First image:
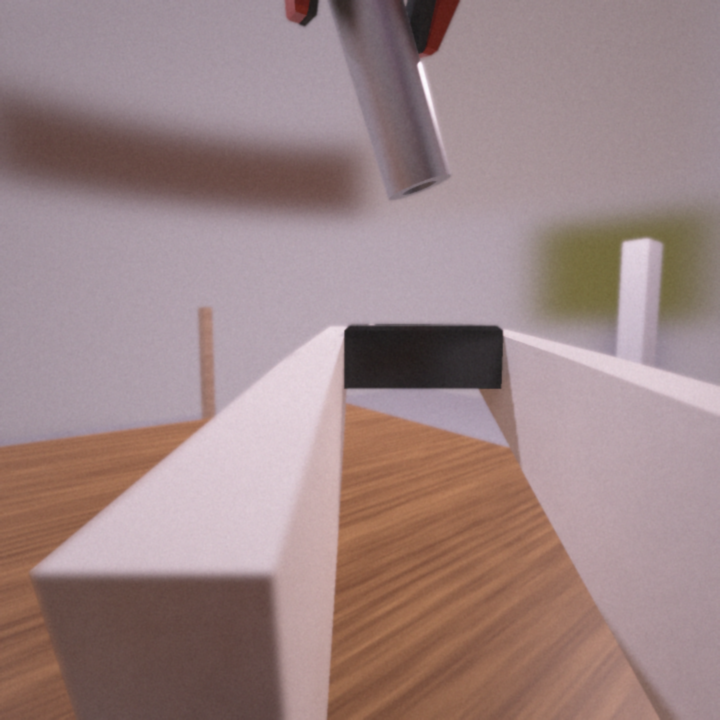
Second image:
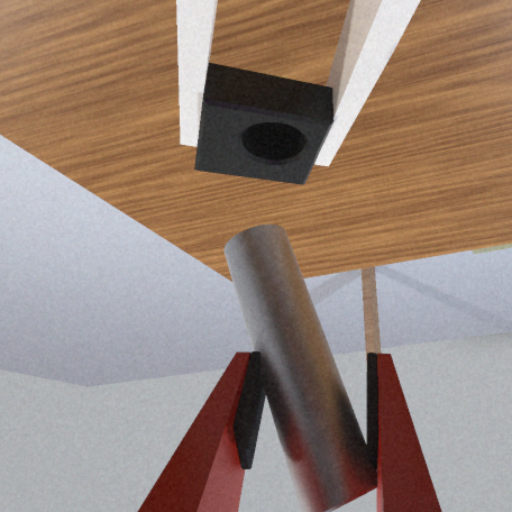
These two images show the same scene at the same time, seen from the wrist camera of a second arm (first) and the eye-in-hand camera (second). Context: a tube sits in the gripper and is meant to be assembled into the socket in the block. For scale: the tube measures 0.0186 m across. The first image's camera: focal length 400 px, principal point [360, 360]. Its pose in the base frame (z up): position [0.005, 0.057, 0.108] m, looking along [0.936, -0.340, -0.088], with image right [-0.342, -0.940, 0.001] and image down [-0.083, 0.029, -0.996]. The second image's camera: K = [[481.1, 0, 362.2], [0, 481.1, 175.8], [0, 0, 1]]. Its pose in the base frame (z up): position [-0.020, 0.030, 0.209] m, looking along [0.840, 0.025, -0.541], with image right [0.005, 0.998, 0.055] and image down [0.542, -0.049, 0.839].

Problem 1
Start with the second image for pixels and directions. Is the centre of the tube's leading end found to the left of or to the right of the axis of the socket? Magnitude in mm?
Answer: 3.8 mm left
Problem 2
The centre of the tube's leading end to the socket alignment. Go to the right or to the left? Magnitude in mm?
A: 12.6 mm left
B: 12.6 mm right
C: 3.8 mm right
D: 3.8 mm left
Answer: C
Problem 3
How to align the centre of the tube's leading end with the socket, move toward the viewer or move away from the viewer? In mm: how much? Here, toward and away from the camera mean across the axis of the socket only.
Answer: 3.1 mm away
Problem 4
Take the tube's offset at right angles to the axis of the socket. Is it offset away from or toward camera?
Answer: Toward
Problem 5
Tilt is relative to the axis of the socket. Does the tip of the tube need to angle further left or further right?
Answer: Further right
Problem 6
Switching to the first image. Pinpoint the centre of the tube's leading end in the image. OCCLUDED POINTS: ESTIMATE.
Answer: [419, 188]
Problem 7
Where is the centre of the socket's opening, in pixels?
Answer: [402, 324]
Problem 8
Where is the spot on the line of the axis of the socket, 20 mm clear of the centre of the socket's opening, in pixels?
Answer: [403, 256]
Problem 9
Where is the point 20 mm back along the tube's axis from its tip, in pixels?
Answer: [398, 114]
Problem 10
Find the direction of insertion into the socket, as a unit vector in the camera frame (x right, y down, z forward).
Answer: [0.00, 0.99, 0.10]
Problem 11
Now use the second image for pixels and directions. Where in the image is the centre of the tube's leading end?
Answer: [255, 242]
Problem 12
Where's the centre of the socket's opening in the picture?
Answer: [273, 144]
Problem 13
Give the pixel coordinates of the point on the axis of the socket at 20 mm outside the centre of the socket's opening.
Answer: [271, 194]
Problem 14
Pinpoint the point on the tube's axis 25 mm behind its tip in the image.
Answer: [281, 320]
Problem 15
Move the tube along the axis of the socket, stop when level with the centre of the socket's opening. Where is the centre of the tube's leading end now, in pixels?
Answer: [262, 138]
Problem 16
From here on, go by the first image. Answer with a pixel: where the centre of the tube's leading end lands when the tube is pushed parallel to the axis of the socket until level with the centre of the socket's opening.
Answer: [417, 324]
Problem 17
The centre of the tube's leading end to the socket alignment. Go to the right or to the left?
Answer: Left
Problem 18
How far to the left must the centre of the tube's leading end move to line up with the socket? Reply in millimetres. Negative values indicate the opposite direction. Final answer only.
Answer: +4.5
